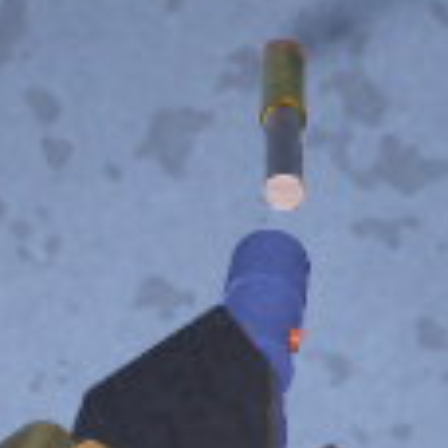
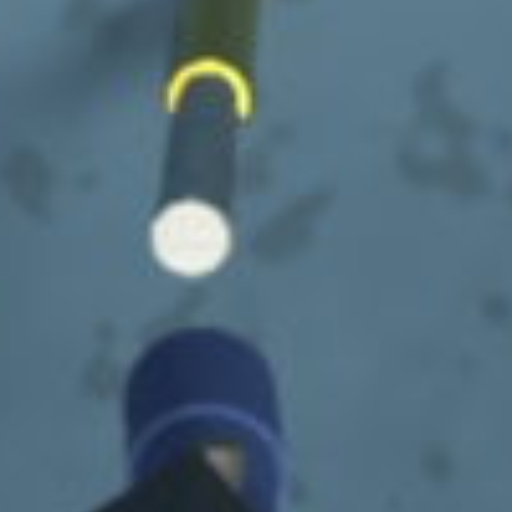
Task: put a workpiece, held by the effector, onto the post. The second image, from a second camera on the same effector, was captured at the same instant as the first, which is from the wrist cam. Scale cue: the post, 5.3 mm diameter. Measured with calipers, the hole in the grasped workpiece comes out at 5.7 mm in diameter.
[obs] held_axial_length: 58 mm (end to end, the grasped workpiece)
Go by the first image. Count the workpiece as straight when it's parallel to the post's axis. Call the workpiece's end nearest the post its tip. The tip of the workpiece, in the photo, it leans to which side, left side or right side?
right

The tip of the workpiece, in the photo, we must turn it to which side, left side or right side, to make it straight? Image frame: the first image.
left

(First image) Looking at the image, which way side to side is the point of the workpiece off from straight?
Right

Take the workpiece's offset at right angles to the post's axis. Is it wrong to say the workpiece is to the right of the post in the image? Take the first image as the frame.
Yes

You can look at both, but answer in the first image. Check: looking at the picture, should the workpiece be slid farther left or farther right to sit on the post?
Farther right

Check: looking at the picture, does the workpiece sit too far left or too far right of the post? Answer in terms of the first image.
Too far left
